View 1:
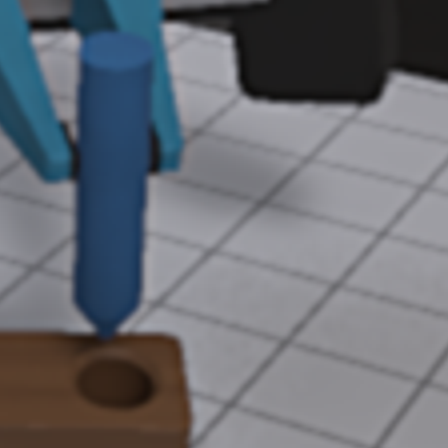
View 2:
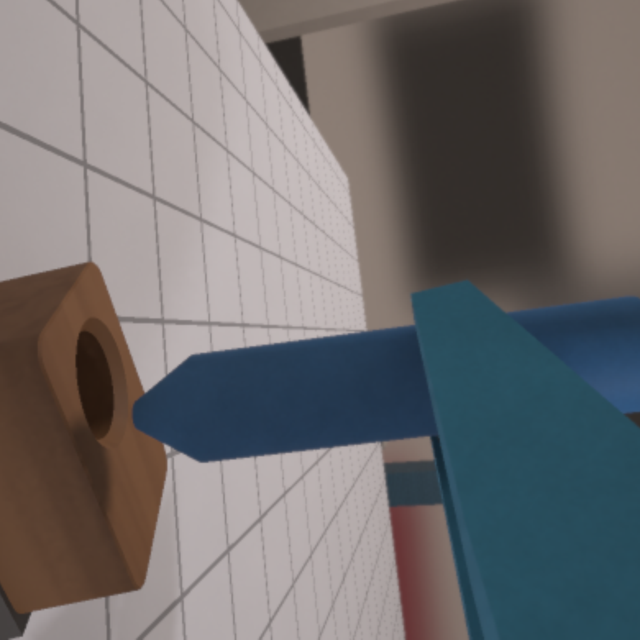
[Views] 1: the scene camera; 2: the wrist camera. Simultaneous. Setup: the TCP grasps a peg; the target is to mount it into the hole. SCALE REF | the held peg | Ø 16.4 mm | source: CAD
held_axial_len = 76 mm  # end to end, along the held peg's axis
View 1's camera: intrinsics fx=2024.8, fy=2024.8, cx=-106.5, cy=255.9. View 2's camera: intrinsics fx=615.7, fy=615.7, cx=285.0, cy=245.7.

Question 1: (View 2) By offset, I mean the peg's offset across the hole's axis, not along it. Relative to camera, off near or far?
Near
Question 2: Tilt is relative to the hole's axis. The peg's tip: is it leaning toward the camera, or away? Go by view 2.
away
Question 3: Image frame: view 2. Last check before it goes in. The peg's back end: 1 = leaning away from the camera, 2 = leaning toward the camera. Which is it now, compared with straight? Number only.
2
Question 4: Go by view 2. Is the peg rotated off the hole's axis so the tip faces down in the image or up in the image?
up
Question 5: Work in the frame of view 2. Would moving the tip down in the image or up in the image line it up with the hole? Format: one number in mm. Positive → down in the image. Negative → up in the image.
-6.3
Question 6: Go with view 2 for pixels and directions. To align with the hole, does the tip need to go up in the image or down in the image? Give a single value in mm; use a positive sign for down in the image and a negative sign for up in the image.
-6.3
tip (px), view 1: x=106, y=332
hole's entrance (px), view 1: x=115, y=377
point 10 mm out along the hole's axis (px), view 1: x=119, y=346
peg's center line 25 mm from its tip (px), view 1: x=109, y=246
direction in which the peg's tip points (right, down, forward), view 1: [0.03, 0.81, 0.58]
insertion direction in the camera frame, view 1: [-0.02, 0.77, 0.64]
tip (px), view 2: x=137, y=415
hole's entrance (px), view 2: x=104, y=381
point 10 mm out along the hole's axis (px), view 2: x=161, y=369
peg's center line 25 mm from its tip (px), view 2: x=294, y=395
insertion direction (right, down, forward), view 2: [-0.98, 0.22, 0.04]
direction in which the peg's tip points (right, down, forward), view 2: [-0.99, 0.14, 0.08]
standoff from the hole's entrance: 6.7 mm
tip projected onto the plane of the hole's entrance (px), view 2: x=96, y=423
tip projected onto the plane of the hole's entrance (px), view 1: x=103, y=353
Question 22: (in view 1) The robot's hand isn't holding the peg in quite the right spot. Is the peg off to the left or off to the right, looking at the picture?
It's off to the left.
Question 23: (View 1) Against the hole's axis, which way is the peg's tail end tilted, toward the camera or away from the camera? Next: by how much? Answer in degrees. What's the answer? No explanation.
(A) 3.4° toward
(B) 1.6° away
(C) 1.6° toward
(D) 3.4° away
D
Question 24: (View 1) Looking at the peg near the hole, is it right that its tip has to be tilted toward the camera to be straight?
No
